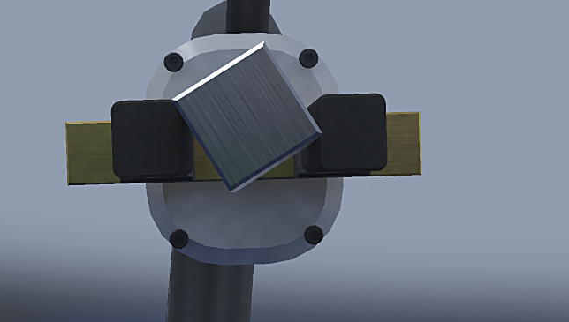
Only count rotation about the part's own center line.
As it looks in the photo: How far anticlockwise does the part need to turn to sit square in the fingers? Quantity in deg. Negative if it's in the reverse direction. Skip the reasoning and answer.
-31

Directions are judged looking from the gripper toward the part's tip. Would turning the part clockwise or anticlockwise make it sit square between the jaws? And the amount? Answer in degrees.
31 degrees anticlockwise

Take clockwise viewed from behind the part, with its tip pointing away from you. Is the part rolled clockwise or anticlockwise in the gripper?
Clockwise
